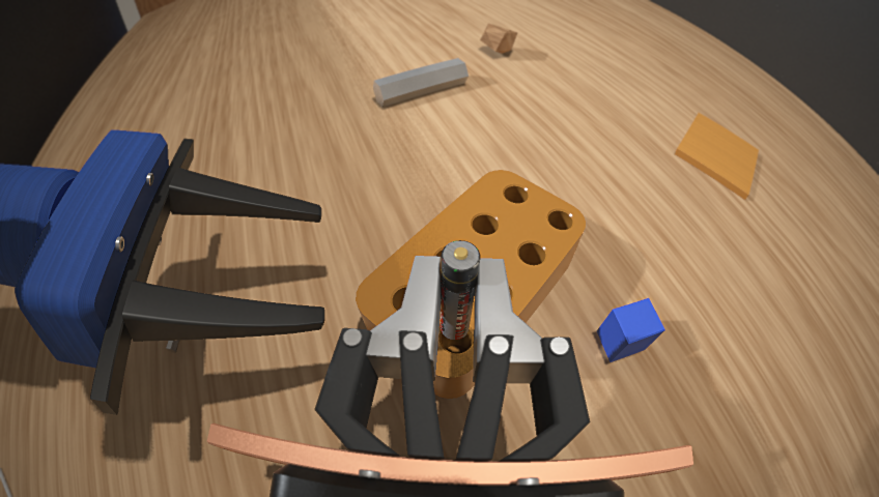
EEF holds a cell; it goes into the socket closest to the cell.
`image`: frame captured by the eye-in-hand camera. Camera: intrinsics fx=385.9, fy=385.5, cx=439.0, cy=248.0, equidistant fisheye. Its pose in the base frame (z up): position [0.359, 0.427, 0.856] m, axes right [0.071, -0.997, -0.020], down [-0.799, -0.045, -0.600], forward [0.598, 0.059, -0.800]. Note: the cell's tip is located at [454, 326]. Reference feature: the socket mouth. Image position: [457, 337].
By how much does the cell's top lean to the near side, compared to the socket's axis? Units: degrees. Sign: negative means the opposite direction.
-1
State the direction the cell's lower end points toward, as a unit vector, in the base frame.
[-0.01, 0.02, -1.00]
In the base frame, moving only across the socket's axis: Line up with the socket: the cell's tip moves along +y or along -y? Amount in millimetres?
-y, 1.1 mm
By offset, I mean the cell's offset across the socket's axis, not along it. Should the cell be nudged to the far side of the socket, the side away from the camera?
No
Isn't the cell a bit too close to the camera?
No
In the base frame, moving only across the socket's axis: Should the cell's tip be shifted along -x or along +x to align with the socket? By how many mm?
-x, 0.9 mm
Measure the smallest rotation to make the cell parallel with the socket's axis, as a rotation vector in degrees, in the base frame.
[-1, -1, 0]
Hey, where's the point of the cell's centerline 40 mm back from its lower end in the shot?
[460, 263]
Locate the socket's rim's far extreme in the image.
[457, 323]
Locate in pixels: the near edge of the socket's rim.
[456, 352]
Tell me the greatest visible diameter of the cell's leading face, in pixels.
28 px
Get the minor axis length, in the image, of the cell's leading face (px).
25 px
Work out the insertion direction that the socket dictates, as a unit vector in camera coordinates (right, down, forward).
[0.02, 0.60, 0.80]
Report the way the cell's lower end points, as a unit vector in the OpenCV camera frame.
[0.00, 0.61, 0.80]
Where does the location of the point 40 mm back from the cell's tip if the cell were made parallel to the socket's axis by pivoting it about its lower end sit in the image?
[456, 264]
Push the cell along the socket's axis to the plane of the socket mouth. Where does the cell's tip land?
[454, 335]
